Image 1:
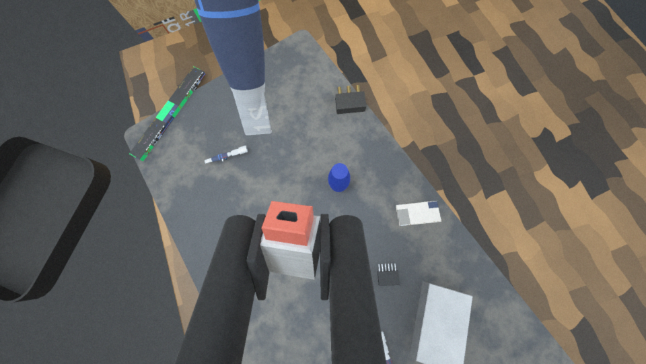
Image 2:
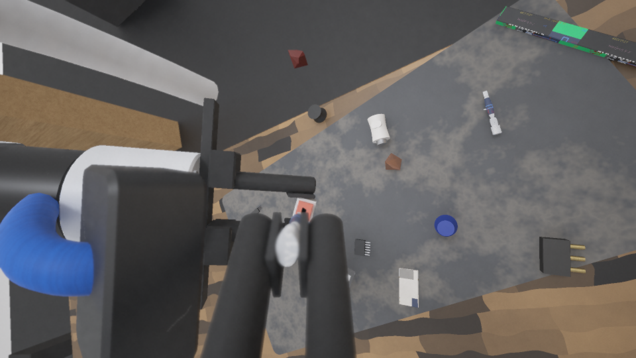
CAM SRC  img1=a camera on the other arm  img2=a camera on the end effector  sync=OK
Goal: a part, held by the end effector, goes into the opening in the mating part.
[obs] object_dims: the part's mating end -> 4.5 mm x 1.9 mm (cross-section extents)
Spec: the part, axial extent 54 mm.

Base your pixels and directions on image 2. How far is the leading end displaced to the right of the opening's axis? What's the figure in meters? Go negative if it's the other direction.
0.000
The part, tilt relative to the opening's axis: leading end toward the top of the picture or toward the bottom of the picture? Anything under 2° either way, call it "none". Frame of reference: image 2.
none
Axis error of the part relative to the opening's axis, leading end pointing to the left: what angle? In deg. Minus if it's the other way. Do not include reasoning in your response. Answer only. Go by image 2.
0
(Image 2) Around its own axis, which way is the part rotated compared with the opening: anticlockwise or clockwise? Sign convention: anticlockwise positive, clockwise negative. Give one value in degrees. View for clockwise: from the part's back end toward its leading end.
15
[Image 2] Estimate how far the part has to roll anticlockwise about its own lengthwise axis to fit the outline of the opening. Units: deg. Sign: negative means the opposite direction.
-15
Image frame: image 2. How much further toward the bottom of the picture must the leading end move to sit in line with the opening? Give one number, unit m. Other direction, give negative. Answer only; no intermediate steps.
0.002
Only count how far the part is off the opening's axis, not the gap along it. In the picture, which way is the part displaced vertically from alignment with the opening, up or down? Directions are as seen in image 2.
Up
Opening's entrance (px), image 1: (287, 216)
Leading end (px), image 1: (258, 131)
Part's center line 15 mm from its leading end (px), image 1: (236, 38)
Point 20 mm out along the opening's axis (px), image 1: (275, 156)
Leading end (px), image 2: (299, 216)
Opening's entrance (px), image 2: (303, 212)
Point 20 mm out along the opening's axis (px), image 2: (301, 218)
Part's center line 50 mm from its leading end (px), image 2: (288, 245)
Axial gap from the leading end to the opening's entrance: 0.027 m
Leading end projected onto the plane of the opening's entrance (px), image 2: (302, 209)
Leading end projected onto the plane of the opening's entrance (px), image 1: (280, 217)
